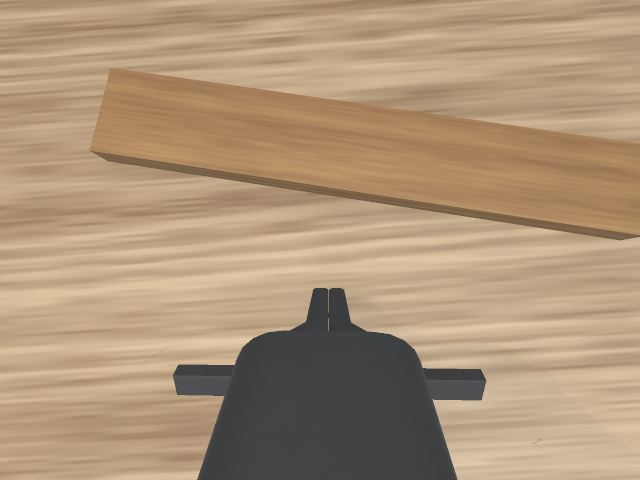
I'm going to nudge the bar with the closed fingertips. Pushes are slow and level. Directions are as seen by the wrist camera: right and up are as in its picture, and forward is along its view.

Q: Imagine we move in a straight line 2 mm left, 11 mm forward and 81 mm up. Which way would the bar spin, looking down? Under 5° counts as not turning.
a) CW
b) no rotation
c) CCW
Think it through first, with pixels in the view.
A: The push goes from [328, 297] to [323, 128].
In the view, it goes mostly up.
The center of mass is at [363, 153].
The push's line passes left of the center of mass.
Pushing up, left of the center of mass, turns it clockwise.
Answer: a

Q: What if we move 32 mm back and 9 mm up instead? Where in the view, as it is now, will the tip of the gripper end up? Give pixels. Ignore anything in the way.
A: [330, 287]
